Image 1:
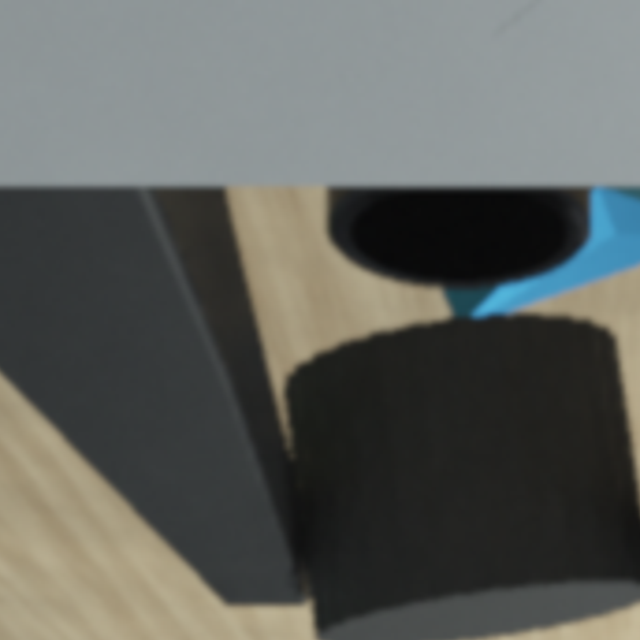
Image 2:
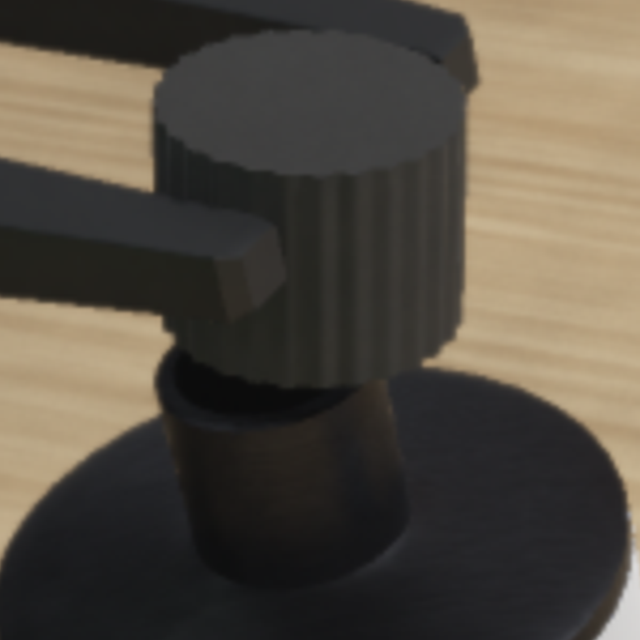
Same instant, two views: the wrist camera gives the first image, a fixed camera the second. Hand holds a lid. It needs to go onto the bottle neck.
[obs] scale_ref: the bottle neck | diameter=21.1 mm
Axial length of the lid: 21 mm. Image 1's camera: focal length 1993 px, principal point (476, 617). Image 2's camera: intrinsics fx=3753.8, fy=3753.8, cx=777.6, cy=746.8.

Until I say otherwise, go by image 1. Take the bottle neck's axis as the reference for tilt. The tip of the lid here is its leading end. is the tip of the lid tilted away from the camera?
no
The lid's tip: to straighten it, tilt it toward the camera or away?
Away, by 7°.
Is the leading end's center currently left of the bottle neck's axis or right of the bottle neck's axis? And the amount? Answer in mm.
Left, 0.7 mm
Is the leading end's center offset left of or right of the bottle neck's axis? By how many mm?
Left, 0.7 mm
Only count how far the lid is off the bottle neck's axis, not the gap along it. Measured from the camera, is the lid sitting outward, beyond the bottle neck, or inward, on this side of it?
Outward
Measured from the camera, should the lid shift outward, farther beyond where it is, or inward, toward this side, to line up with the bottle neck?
Inward
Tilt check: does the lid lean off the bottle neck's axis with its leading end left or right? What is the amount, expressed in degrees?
Left, 8°
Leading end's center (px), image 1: (450, 365)
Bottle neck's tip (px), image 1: (458, 235)
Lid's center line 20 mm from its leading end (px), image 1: (484, 606)
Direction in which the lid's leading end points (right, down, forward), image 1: [-0.14, -0.98, 0.14]
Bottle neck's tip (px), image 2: (265, 360)
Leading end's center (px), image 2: (311, 308)
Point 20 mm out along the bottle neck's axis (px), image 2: (222, 177)
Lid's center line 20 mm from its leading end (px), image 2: (310, 109)
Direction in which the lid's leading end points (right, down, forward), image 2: [-0.07, 0.80, 0.60]
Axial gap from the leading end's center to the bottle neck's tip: 8.0 mm
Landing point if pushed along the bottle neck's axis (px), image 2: (327, 380)
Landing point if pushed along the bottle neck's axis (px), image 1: (450, 276)
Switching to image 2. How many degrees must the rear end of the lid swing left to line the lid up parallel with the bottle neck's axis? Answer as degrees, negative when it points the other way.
11
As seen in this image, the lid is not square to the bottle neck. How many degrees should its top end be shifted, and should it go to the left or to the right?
11 degrees, to the left
